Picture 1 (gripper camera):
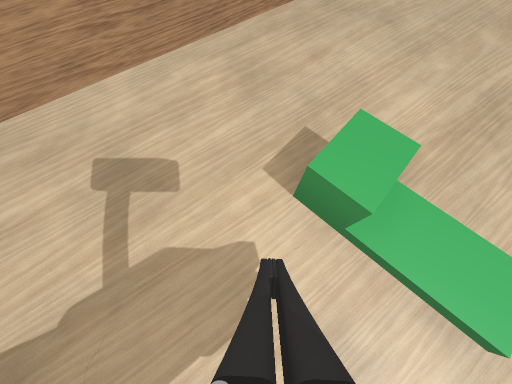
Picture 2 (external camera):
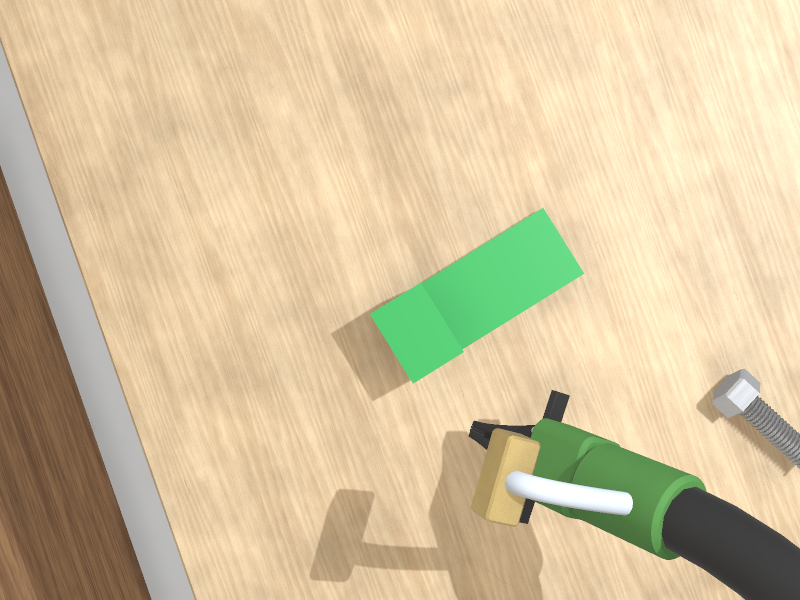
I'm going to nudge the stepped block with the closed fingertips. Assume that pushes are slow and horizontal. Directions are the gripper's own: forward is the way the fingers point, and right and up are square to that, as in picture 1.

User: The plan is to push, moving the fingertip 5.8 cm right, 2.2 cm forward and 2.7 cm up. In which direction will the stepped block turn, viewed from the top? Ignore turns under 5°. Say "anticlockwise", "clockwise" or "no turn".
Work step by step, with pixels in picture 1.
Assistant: The push goes from [271, 268] to [361, 214].
In picture 1, it goes mostly right.
The center of mass is at [380, 204]. Projected to the push's height, it's at [388, 199].
The push's line passes through the center of mass.
Pushing right, through the center of mass, slides it with almost no turn.
Answer: no turn

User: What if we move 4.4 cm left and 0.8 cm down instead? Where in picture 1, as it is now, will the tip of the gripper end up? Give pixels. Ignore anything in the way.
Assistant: [195, 276]
